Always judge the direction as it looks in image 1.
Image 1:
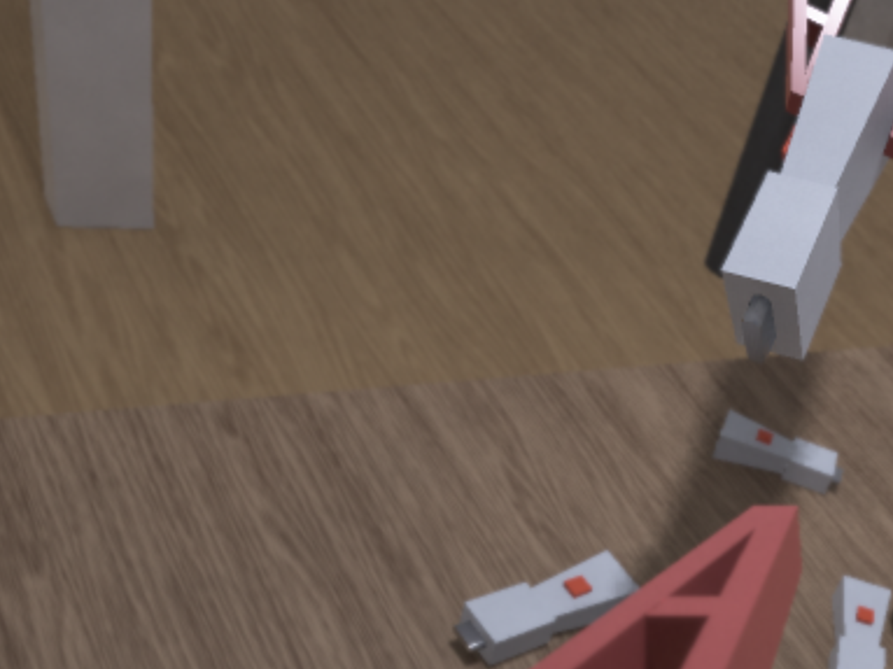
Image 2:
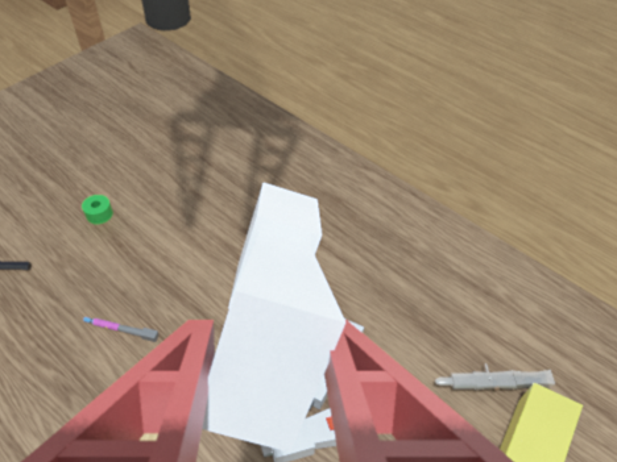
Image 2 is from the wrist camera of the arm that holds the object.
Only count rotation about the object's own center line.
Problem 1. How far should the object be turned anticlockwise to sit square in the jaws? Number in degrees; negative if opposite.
-17
